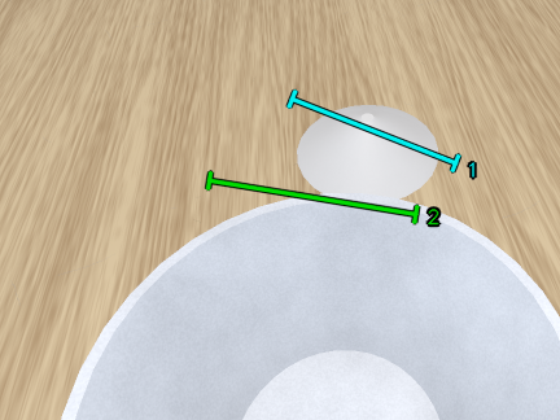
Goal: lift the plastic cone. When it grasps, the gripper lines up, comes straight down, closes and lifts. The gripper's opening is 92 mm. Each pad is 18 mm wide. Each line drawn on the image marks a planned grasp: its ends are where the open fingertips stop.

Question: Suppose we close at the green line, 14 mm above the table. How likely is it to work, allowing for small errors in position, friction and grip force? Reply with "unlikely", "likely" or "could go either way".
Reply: unlikely
